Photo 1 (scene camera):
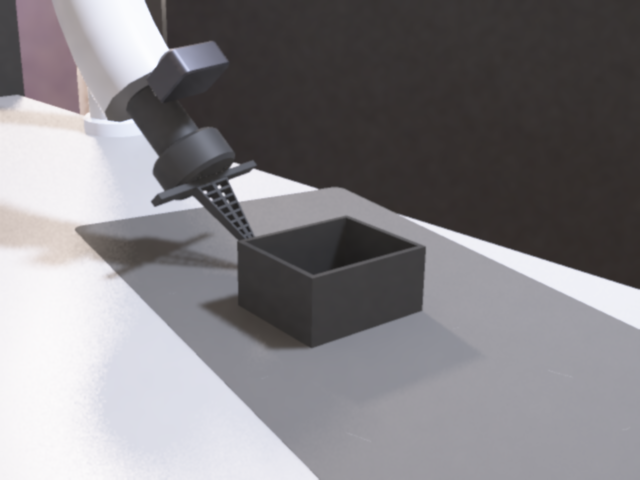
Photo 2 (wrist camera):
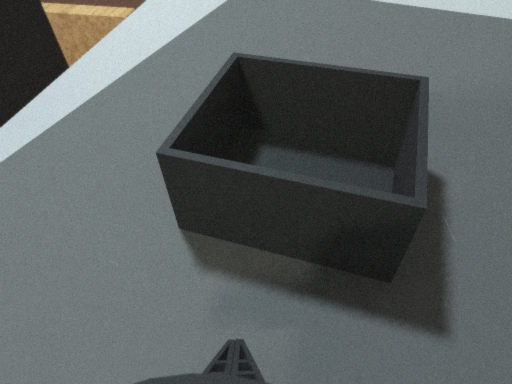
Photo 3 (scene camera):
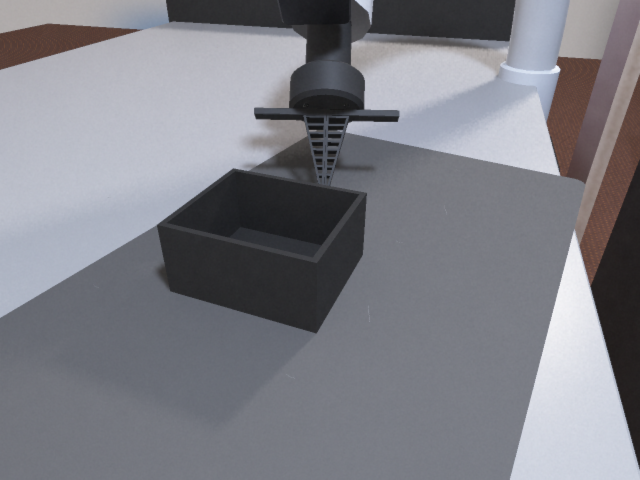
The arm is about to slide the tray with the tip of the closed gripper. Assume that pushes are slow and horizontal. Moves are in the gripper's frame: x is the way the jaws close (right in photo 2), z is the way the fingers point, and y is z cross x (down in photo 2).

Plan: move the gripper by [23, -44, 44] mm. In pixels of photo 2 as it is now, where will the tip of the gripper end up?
[287, 209]

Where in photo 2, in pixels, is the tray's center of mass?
[301, 162]

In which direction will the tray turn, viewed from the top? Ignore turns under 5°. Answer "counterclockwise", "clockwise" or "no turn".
no turn
